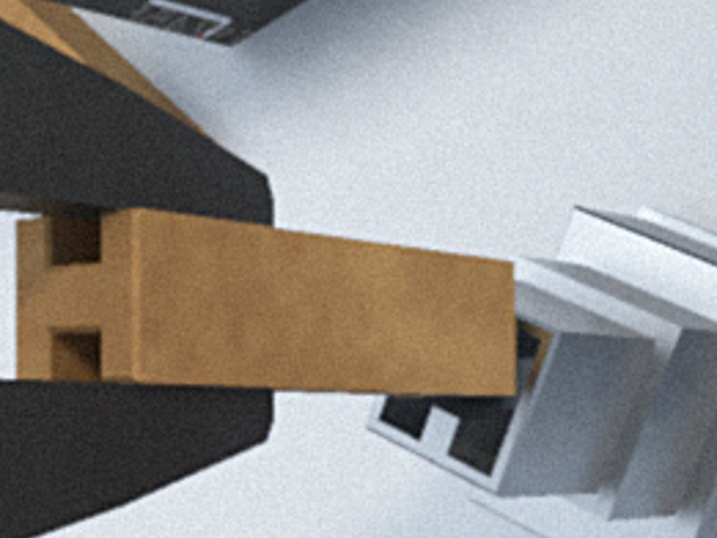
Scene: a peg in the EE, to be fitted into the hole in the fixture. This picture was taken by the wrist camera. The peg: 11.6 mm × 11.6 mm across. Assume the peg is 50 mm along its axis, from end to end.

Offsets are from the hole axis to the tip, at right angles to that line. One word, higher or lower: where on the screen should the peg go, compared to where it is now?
lower
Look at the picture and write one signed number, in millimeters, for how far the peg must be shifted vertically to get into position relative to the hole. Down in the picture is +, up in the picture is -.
+4.6 mm
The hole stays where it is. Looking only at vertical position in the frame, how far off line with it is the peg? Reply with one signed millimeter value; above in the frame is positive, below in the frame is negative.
+4.6 mm
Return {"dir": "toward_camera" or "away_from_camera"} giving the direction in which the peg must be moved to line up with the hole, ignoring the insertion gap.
{"dir": "away_from_camera"}
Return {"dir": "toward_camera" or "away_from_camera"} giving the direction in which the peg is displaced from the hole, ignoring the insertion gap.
{"dir": "toward_camera"}
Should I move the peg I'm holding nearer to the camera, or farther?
I should move it farther.
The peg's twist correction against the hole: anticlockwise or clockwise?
The twist correction is clockwise.
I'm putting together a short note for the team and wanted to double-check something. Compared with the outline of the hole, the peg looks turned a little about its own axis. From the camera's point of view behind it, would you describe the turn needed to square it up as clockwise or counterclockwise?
Clockwise
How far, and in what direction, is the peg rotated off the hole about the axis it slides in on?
23 degrees counterclockwise
